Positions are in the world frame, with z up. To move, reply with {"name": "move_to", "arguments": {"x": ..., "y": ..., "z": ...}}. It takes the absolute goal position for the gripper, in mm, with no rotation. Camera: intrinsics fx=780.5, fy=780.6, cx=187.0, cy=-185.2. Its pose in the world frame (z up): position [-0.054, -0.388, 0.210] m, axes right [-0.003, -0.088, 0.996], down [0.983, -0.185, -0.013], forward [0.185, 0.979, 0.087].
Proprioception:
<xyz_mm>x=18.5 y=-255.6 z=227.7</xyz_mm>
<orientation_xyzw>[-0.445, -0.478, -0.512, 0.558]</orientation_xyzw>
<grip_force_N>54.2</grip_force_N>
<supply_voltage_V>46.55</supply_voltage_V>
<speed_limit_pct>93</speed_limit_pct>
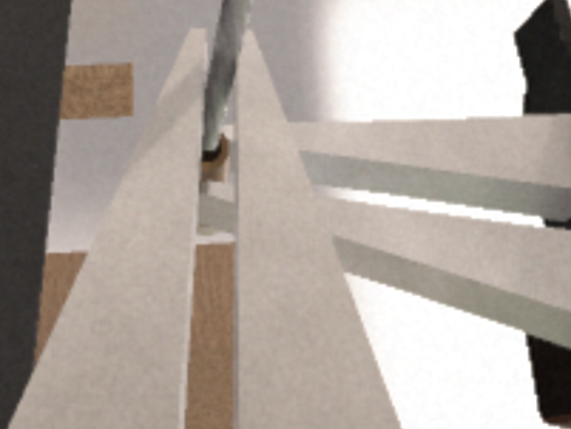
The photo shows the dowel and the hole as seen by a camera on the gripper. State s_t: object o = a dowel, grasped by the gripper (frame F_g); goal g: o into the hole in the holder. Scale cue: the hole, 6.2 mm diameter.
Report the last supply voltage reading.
46.55 V
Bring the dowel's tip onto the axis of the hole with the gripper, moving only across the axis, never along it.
{"name": "move_to", "arguments": {"x": 17.0, "y": -253.3, "z": 228.0}}
